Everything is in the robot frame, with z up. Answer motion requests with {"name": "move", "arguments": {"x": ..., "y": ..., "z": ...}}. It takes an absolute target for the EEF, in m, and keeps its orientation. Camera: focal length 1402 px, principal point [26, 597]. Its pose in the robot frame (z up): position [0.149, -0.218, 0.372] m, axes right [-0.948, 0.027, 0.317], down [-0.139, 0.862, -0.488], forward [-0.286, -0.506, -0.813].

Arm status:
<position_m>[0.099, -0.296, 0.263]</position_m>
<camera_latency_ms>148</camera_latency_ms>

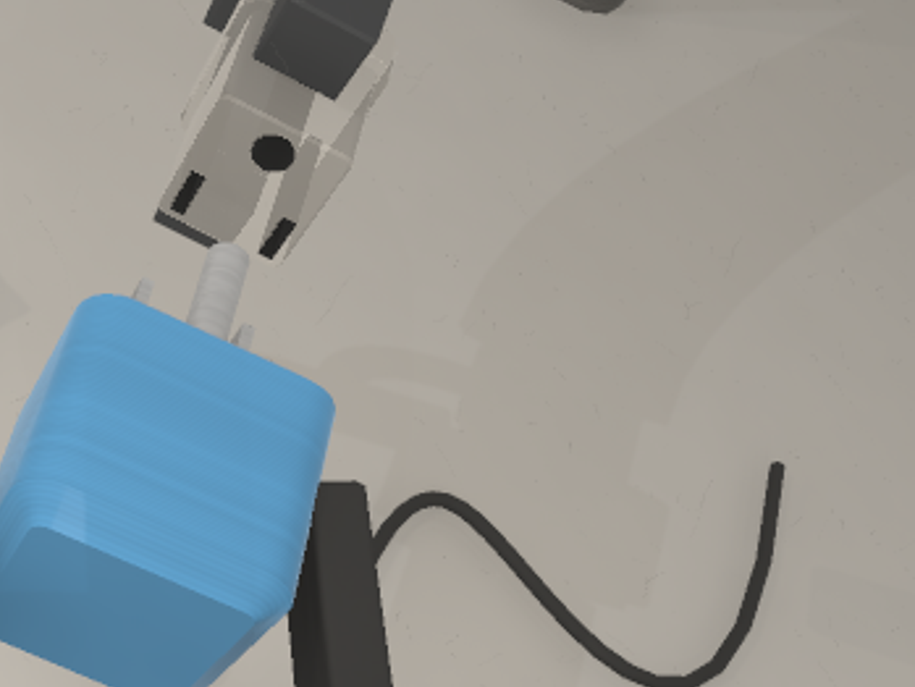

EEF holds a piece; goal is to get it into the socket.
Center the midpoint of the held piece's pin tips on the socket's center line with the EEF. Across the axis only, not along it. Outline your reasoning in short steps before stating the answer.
Now at [0.099, -0.296, 0.263]
Move by [-0.001, 0.000, -0.002]
x: 0.099 - 0.001 = 0.098
y: -0.296 + 0.000 = -0.296
z: 0.263 - 0.002 = 0.261
Answer: {"name": "move", "arguments": {"x": 0.098, "y": -0.296, "z": 0.261}}
